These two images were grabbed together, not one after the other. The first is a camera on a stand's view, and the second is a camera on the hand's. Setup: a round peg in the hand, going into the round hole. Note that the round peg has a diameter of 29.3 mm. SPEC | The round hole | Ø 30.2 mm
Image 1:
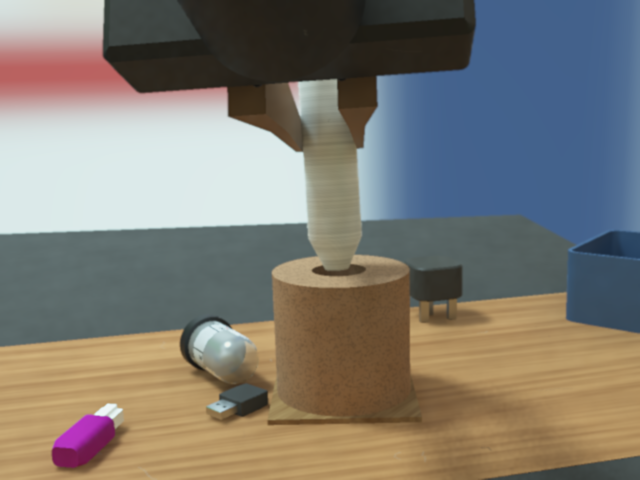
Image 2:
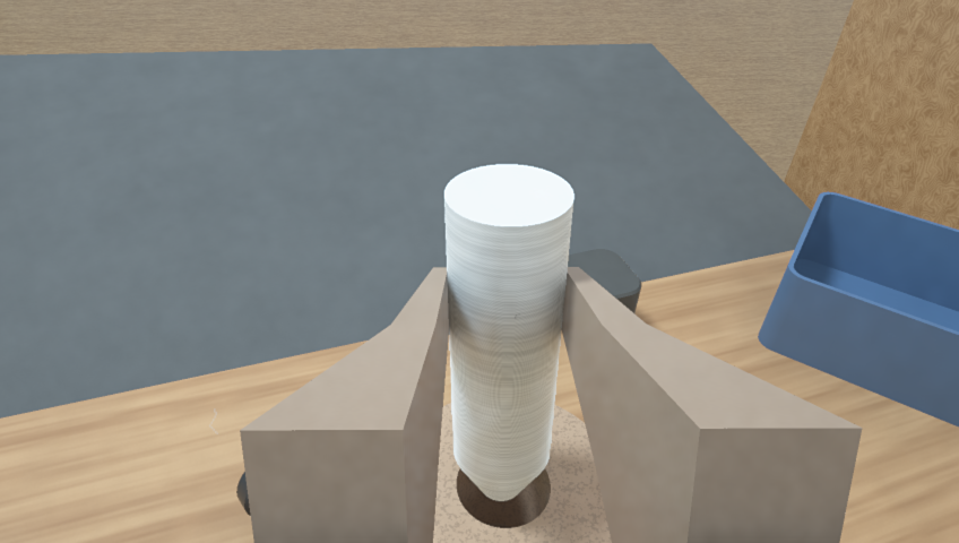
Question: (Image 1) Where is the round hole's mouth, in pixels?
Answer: [338, 269]
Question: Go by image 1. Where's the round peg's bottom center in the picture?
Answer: [337, 268]
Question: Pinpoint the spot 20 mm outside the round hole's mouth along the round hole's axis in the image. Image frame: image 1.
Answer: [337, 234]
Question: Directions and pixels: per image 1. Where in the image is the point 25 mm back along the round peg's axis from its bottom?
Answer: [334, 223]
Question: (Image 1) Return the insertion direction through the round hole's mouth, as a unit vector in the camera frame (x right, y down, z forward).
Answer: [0.03, 0.98, 0.20]
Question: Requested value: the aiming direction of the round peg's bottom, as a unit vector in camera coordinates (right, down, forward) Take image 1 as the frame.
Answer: [0.06, 0.99, 0.12]
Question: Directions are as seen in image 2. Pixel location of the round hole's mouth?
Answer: [503, 484]
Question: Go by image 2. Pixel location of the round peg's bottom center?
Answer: [500, 483]
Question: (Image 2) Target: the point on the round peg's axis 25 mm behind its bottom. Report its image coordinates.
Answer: [502, 430]
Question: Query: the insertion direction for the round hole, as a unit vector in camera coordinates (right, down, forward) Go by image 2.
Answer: [-0.04, 0.77, 0.63]
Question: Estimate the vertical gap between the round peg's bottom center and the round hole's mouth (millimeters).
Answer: 0.7
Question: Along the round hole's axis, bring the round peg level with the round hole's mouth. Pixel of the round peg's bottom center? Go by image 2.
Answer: [500, 484]
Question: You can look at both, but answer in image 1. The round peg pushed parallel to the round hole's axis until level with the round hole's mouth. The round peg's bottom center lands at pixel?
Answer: [337, 269]
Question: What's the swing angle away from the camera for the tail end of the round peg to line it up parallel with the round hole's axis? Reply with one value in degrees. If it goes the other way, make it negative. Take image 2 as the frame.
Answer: -4
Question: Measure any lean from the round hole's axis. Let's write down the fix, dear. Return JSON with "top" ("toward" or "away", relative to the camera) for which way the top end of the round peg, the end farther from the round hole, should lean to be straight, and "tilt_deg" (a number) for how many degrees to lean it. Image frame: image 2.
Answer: {"top": "toward", "tilt_deg": 4}
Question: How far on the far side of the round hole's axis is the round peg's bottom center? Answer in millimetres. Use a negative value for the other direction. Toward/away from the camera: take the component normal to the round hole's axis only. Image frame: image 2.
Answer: -0.4
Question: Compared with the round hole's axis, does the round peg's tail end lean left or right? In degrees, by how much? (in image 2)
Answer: 3° left
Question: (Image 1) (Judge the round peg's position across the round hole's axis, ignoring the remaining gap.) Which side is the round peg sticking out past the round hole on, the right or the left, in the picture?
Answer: left
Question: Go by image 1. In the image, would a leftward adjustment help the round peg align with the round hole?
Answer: No
